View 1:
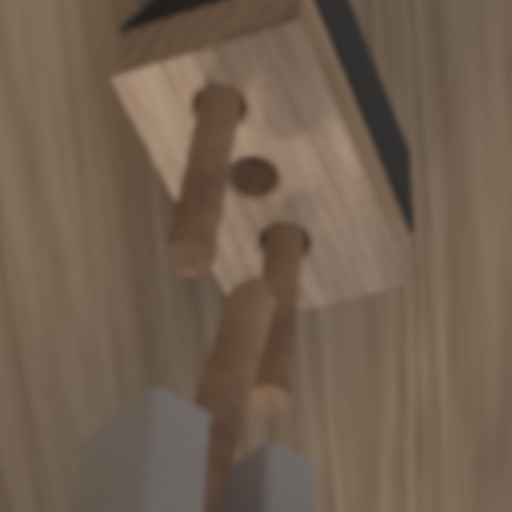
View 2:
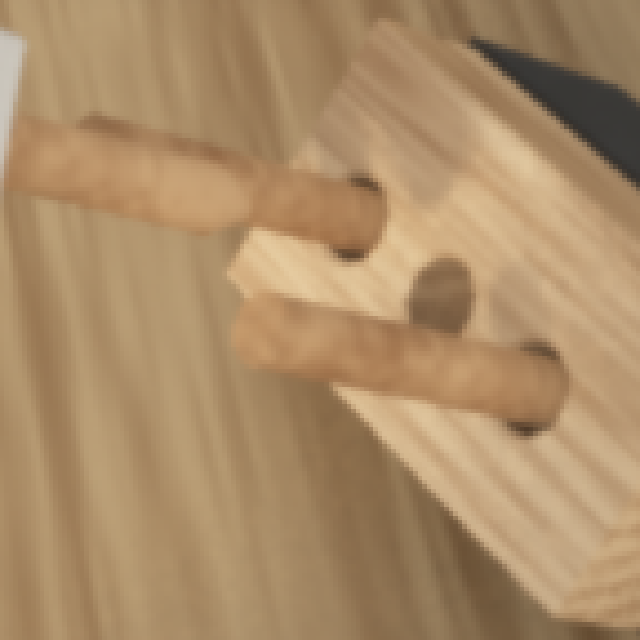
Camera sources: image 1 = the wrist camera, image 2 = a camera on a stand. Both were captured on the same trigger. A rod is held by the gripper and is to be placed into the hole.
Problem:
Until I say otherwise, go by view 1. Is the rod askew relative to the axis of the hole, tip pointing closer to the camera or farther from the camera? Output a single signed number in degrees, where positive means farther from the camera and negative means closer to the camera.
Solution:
+4
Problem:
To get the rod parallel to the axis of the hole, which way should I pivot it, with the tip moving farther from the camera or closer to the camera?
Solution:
closer
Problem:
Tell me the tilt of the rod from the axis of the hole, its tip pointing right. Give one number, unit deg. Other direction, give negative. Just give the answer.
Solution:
+6
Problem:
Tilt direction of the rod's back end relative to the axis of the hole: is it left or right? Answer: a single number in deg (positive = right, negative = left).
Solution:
-6
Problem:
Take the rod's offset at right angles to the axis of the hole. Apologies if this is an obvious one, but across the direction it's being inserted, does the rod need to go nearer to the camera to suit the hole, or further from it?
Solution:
further
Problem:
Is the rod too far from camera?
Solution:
No
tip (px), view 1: (256, 283)
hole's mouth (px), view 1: (252, 178)
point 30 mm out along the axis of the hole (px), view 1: (231, 329)
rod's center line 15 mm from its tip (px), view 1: (232, 364)
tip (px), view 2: (242, 207)
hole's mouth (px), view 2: (436, 300)
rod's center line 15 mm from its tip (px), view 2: (86, 169)
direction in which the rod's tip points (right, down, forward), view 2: [0.78, 0.23, 0.59]
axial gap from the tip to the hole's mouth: 24 mm
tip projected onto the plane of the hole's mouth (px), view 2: (446, 260)
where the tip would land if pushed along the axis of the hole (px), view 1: (270, 165)
